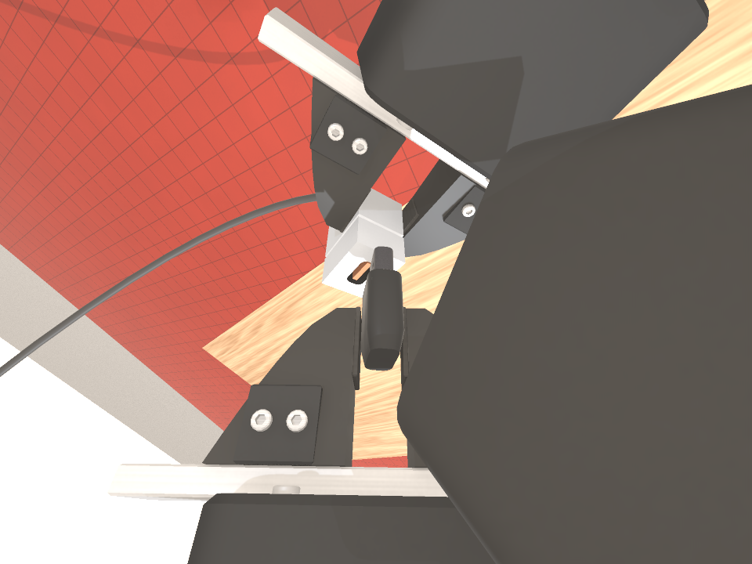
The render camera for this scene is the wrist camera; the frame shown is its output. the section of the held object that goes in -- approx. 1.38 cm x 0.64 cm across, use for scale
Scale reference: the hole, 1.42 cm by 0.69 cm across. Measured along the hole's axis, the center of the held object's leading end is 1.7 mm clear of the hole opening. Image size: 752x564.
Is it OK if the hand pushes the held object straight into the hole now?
Not yet. Twist the held object 23.3° clockwise, as seen from its rear end. Shift the held object 6.8 mm to the left and 9.9 mm away from the viewer. Then guide it straight in.

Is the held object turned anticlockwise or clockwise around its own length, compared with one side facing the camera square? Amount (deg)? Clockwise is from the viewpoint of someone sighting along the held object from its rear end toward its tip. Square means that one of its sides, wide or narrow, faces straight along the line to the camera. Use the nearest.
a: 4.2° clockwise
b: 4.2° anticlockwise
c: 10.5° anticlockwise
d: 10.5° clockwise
d

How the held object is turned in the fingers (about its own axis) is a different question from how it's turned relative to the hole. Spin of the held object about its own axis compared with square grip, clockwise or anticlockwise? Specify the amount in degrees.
Clockwise, 10.1°

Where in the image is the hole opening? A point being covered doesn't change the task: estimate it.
[361, 273]

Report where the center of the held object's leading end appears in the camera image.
[381, 259]

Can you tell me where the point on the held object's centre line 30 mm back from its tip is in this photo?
[381, 337]

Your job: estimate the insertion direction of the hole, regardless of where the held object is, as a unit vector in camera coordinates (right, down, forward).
[0.01, -0.80, 0.60]

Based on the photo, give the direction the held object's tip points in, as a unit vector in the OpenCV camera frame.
[0.01, -0.80, 0.60]

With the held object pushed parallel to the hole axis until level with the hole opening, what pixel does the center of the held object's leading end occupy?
[381, 256]

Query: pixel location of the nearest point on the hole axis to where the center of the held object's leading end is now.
[361, 277]

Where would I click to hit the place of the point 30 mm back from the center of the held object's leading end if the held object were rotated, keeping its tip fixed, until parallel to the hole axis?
[381, 337]
